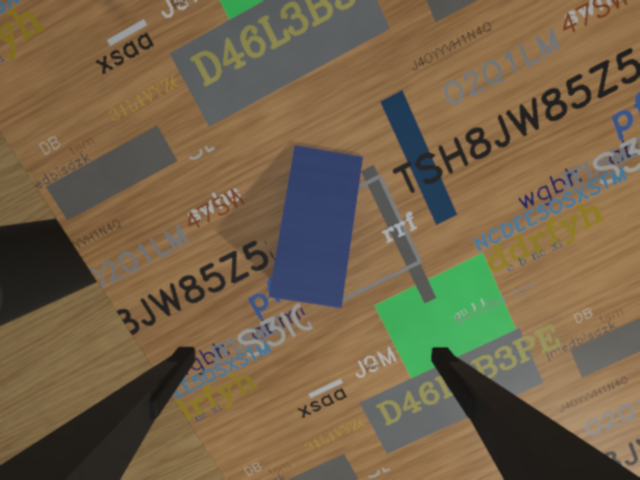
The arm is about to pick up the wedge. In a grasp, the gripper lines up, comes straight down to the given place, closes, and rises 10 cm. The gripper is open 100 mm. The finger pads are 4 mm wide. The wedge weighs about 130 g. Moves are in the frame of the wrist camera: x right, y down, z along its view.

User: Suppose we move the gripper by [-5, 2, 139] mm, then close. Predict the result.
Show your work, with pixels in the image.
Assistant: Open fingertips: [251, 300] and [371, 300]
Their height above the table: 17 mm
Way in: clear.
The fingers overlap it by 22 mm from their tips.
They meet a corner or a slope.
That's too steep for friction to hold.
Answer: It slips out as the fingers close.

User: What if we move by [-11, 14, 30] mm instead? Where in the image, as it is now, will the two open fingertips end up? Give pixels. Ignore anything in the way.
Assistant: [195, 362] and [390, 362]

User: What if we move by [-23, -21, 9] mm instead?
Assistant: [151, 299] and [373, 300]

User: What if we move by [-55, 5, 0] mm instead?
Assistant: [65, 366] and [301, 366]

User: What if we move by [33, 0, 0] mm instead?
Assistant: [274, 353] and [508, 354]
